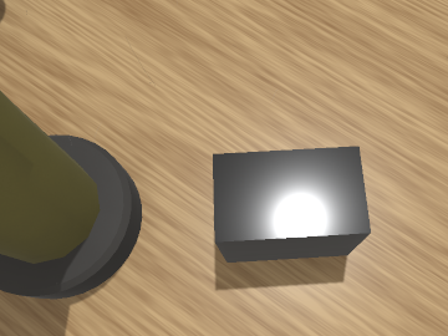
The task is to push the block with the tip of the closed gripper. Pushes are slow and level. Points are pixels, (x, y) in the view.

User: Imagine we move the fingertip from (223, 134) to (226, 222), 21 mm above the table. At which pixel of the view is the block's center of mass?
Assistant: (286, 209)

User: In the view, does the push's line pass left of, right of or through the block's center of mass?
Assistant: Left of it

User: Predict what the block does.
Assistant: It slides, and turns counterclockwise by about 40° (seen from above).
